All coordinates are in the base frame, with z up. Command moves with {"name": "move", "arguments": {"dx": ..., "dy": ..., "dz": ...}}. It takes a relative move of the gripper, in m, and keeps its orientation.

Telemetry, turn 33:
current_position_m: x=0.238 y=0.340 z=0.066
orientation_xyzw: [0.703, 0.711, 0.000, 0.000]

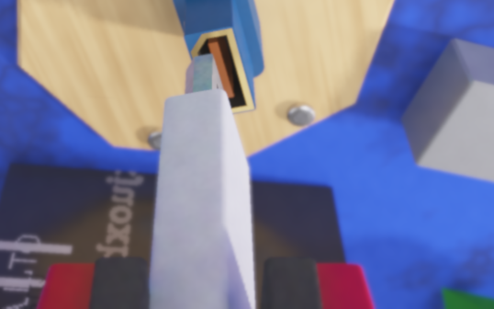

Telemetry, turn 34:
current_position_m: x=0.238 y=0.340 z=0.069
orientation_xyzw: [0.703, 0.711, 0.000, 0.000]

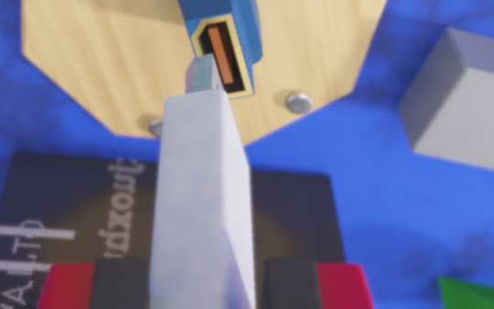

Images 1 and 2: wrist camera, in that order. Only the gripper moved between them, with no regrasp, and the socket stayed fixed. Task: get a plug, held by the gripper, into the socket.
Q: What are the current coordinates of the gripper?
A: x=0.238 y=0.340 z=0.069

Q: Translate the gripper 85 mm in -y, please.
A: {"name": "move", "arguments": {"dx": 0.000, "dy": -0.085, "dz": 0.000}}

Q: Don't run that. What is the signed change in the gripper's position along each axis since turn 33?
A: x=0.000 y=0.000 z=0.003
